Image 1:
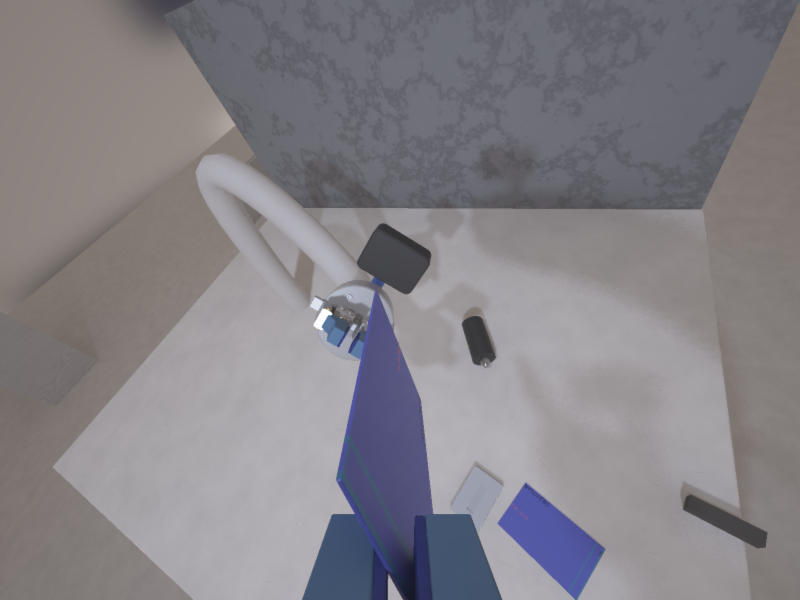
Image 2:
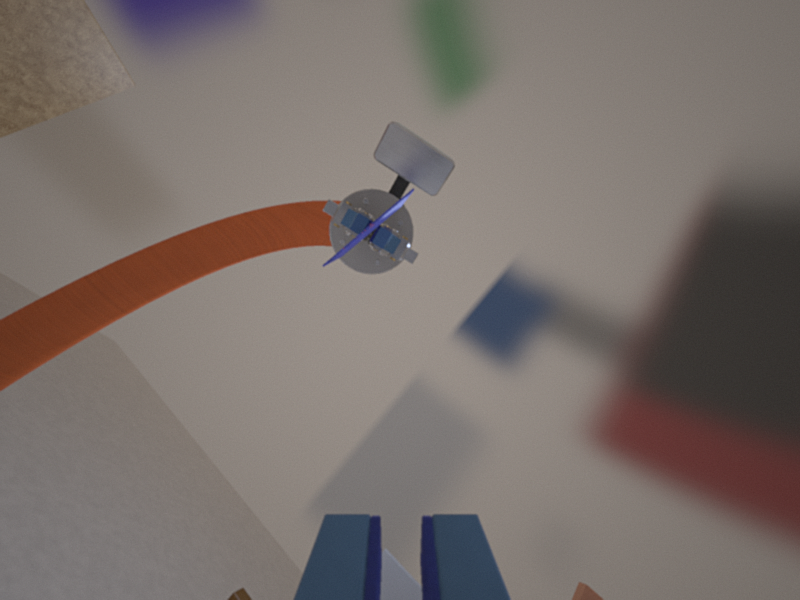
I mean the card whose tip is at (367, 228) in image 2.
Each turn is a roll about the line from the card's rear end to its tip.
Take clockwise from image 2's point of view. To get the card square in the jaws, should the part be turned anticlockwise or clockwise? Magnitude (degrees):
20° anticlockwise
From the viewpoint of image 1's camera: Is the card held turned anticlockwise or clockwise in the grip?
anticlockwise
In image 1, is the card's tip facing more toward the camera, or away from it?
away
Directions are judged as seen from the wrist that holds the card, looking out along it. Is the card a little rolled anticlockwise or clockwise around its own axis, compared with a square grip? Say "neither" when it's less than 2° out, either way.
anticlockwise
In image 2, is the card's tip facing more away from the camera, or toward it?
toward
